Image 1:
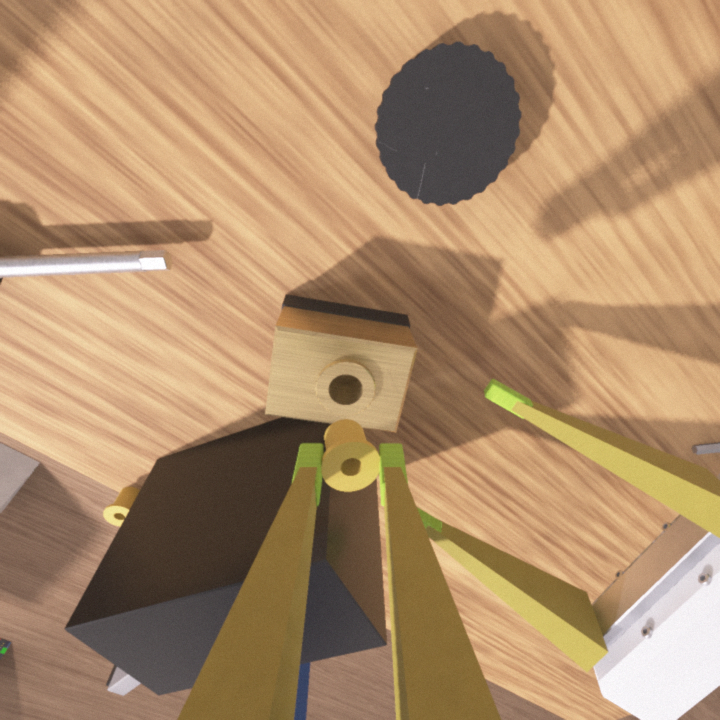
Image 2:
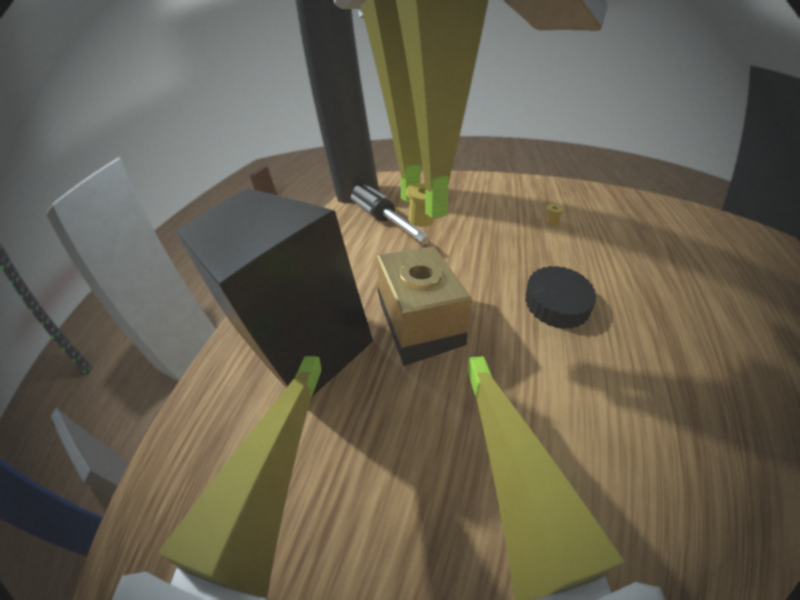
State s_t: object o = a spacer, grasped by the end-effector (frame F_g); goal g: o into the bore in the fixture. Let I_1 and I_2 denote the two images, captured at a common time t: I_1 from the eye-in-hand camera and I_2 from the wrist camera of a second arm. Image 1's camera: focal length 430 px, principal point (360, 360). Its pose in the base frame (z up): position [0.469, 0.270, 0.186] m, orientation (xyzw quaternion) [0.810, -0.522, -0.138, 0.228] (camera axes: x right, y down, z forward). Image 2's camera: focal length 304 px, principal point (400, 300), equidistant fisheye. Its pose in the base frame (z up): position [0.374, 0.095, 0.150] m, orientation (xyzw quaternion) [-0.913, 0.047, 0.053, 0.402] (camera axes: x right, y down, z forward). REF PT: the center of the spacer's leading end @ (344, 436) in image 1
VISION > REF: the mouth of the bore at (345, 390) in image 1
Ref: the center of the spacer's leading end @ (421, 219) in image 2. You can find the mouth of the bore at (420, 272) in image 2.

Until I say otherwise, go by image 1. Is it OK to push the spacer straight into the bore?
No. Swing the spacer's tail end 7 deg left, pivoting on its leading end. Shift the spacer 0.7 mm right. Then push it straight in.
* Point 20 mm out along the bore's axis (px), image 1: (346, 415)
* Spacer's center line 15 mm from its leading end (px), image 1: (350, 463)
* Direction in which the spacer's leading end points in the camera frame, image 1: [-0.16, -0.39, 0.91]
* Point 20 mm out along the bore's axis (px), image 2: (422, 241)
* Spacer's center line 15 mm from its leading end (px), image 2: (424, 194)
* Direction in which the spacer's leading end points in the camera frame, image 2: [-0.05, 0.69, 0.72]
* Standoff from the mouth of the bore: 32.5 mm
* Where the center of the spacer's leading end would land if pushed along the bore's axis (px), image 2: (419, 271)
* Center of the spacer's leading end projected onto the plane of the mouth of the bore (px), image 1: (343, 390)
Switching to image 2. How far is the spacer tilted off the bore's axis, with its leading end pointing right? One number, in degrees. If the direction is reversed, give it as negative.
-4
